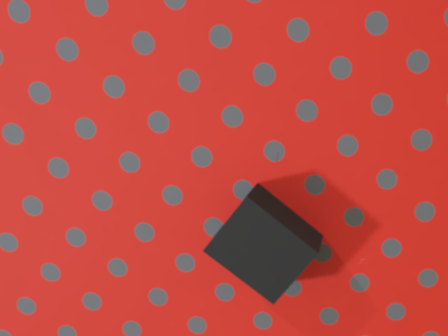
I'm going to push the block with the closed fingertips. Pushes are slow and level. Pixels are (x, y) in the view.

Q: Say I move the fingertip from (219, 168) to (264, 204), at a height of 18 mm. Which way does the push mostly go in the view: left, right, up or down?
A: right

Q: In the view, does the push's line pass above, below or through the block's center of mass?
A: Above it

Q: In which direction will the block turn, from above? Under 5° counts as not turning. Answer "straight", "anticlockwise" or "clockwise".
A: clockwise
